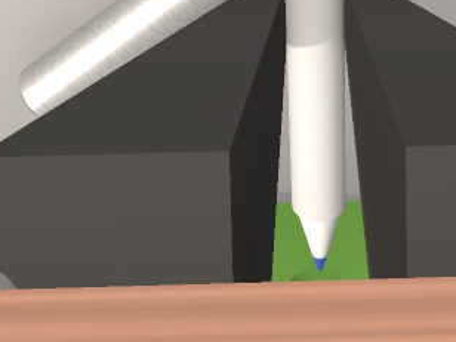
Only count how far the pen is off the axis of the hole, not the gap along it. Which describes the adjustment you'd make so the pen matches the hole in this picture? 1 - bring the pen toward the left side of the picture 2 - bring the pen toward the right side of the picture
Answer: 1
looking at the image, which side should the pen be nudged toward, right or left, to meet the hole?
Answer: left
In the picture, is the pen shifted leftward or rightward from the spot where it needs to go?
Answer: It's shifted rightward.
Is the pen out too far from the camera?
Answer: Yes
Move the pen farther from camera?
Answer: No
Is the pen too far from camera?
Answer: Yes
